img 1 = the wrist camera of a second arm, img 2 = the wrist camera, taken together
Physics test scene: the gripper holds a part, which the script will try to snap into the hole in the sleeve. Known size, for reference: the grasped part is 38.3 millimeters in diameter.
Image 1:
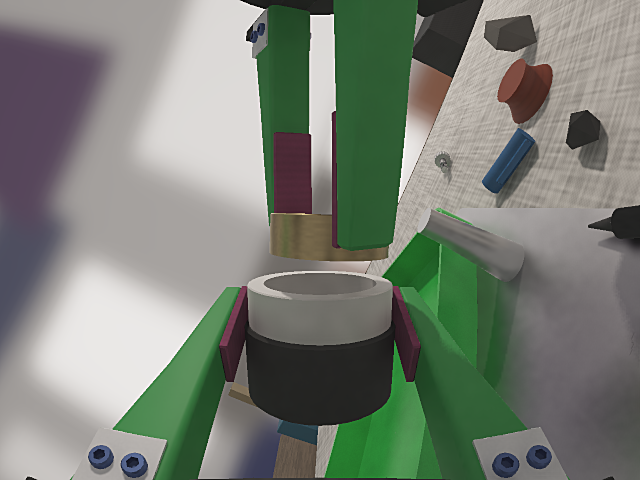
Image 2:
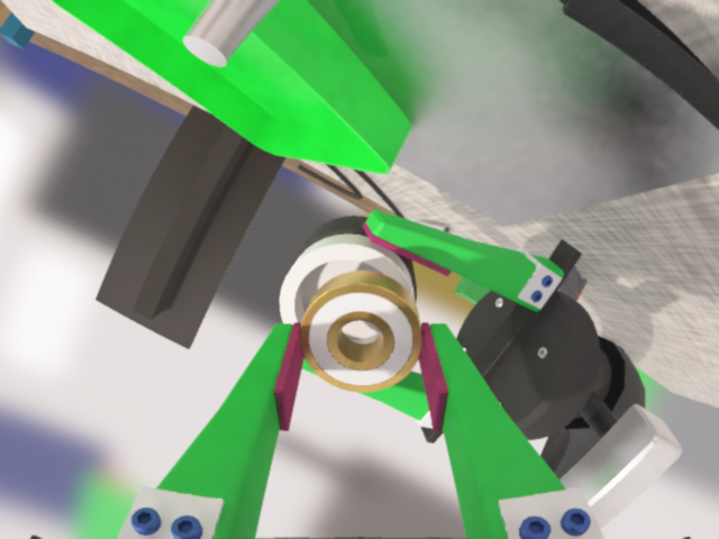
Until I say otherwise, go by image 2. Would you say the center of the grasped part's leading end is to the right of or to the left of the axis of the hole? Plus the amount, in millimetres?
right, 6.5 mm
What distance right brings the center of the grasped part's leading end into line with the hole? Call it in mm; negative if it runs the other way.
-6.5
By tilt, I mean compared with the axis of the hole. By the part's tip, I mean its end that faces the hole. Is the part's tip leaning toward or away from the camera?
It's leaning away from the camera.
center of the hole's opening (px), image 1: (320, 282)
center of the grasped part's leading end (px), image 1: (328, 254)
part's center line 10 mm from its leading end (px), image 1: (330, 223)
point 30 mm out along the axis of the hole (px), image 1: (320, 194)
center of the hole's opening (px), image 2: (346, 310)
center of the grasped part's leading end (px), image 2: (362, 324)
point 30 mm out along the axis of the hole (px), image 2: (336, 353)
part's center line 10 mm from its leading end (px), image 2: (361, 338)
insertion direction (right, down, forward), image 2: [0.07, -0.33, 0.94]
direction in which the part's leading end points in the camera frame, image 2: [0.06, -0.30, 0.95]
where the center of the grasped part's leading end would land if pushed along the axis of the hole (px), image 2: (364, 311)
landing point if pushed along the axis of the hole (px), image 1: (328, 285)
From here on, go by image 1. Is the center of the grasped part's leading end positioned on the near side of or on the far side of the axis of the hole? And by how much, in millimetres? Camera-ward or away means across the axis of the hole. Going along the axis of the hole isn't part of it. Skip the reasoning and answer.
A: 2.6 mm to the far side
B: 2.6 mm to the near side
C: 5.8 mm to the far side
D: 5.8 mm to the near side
D
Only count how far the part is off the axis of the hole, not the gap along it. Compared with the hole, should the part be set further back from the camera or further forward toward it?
Further back
